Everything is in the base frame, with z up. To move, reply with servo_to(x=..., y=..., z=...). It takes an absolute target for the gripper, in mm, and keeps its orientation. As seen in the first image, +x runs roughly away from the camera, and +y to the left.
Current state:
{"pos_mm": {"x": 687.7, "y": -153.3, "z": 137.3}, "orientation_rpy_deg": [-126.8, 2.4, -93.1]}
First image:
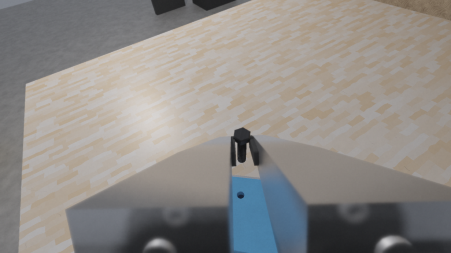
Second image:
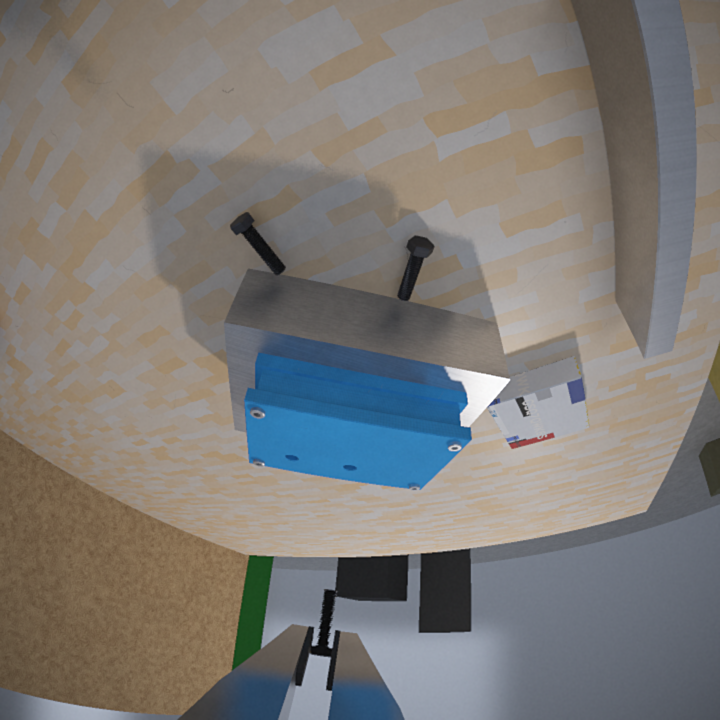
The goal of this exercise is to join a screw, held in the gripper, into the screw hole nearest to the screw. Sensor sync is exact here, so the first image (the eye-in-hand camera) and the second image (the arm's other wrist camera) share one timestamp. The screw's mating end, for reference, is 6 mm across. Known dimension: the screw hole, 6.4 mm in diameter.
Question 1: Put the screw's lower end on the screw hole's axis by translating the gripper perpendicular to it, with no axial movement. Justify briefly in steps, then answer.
Now at {"x": 687.7, "y": -153.3, "z": 137.3}
Move by {"x": 0.8, "y": 3.1, "z": 0.0}
x: 687.7 + 0.8 = 688.5
y: -153.3 + 3.1 = -150.2
z: 137.3 + 0.0 = 137.3
Answer: servo_to(x=688.5, y=-150.2, z=137.3)

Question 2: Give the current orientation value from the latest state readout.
[-126.8, 2.4, -93.1]

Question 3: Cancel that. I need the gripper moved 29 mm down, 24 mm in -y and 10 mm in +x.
servo_to(x=697.7, y=-177.3, z=108.3)
